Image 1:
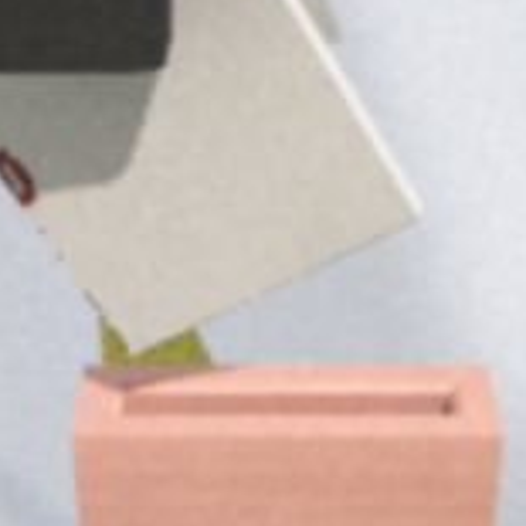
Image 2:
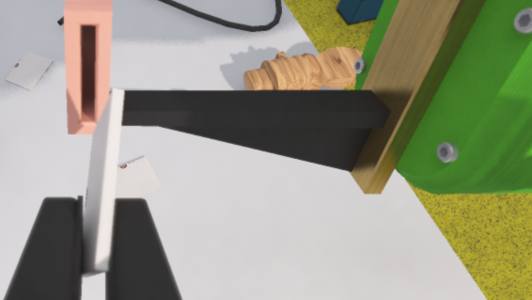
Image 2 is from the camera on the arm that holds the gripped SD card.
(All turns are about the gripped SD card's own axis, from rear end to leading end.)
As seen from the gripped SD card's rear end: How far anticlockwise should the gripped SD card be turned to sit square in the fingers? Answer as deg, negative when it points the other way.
9
